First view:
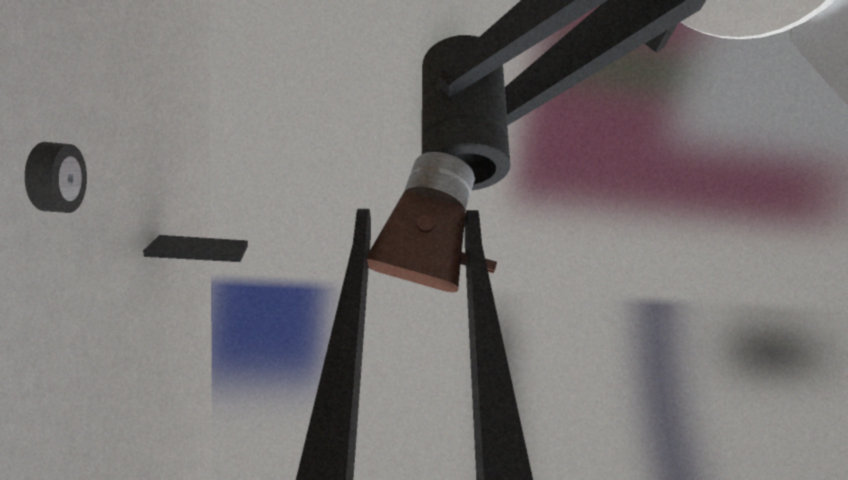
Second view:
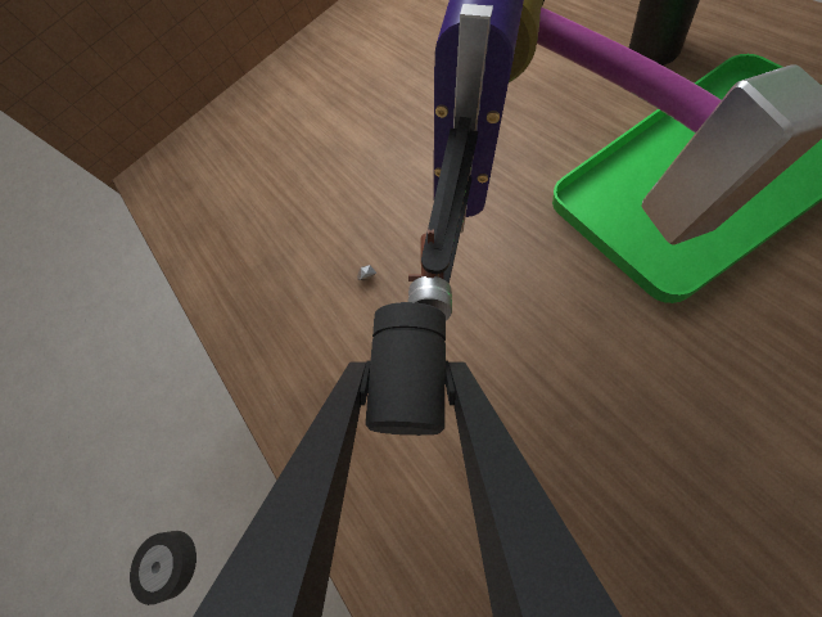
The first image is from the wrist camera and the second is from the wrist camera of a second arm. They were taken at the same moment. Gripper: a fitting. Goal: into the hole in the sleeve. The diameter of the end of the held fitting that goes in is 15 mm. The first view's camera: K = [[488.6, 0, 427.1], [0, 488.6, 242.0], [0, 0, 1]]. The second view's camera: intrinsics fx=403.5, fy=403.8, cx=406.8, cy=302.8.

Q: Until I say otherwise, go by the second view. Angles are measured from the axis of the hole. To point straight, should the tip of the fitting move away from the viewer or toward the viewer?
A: away

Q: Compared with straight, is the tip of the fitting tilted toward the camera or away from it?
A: The tip is tilted 16° toward the camera.

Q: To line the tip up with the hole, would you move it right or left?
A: Left

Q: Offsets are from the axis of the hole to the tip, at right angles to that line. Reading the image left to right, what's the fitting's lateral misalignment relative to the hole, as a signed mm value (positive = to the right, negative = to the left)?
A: +6.4 mm

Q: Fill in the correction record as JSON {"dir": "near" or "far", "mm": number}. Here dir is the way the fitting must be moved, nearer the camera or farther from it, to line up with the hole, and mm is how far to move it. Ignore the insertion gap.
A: {"dir": "near", "mm": 5.5}

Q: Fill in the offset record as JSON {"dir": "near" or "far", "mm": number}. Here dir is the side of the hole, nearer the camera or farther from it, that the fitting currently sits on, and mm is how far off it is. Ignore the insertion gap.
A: {"dir": "far", "mm": 5.5}

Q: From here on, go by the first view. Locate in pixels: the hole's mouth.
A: (465, 170)

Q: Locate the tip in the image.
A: (444, 169)

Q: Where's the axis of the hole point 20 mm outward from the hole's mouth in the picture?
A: (468, 242)

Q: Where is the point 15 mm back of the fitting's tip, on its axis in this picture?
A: (427, 224)

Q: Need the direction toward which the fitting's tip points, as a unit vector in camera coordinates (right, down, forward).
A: [0.28, -0.88, 0.37]

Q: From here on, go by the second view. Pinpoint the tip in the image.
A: (429, 312)

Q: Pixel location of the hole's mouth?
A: (410, 316)

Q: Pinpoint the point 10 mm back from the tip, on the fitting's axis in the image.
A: (430, 290)

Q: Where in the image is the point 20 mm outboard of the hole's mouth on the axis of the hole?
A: (412, 261)

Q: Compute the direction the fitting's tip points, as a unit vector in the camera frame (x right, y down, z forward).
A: [-0.05, 0.77, -0.64]

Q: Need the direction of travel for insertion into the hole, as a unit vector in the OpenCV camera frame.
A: [-0.04, 0.91, -0.40]

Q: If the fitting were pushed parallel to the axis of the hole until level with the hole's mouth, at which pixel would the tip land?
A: (429, 323)

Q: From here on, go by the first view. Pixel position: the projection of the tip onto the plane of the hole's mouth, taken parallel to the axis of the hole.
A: (444, 156)
